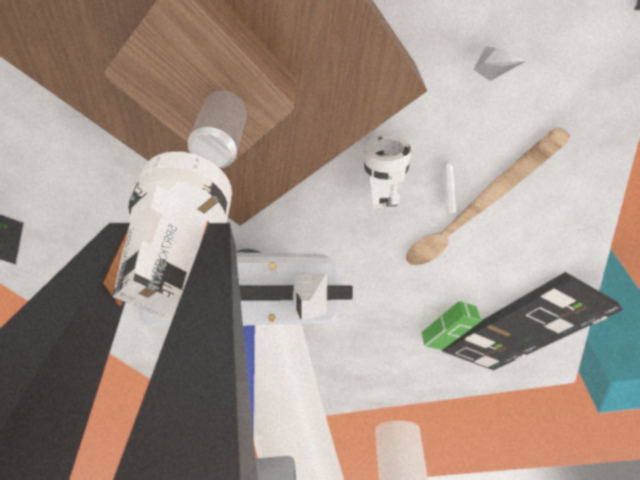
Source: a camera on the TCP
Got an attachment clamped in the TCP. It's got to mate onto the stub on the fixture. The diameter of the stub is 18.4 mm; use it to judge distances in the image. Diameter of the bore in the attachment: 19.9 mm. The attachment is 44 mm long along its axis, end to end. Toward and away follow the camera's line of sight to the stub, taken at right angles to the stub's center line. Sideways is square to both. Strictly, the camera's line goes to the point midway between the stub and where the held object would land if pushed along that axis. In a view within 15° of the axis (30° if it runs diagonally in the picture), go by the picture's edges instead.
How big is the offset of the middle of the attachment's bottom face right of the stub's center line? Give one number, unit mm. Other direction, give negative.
-3
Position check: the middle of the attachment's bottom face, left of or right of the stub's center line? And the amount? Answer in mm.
Left, 3 mm
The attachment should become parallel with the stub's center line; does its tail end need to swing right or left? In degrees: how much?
Left, 2°
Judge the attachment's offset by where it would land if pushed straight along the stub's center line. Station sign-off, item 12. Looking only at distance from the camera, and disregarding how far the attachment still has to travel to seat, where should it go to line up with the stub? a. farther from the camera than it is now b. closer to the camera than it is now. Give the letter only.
a
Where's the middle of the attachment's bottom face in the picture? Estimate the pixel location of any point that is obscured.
(187, 187)
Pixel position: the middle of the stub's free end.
(211, 151)
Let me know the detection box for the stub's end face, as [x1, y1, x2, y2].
[191, 134, 230, 167]
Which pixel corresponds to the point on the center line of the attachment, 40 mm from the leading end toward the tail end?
(156, 288)
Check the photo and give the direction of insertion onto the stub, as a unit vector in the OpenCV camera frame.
[0.00, -0.72, 0.70]
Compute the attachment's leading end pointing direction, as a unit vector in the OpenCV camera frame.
[-0.03, -0.74, 0.67]
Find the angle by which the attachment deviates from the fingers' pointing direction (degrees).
2°
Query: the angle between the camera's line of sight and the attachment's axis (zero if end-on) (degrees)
42°
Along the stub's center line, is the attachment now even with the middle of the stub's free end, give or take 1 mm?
No
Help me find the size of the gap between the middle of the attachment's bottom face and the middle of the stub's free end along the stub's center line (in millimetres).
26 mm
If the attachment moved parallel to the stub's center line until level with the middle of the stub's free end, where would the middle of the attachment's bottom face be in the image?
(204, 144)
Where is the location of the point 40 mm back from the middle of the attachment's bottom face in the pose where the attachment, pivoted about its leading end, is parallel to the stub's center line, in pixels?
(149, 285)
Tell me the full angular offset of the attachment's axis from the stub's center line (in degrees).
3°
